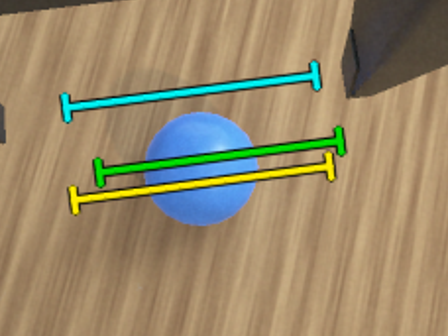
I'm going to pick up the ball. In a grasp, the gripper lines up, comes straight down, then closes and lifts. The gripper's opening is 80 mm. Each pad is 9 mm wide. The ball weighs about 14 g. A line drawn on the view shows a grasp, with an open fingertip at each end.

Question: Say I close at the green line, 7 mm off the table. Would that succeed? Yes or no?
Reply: Yes
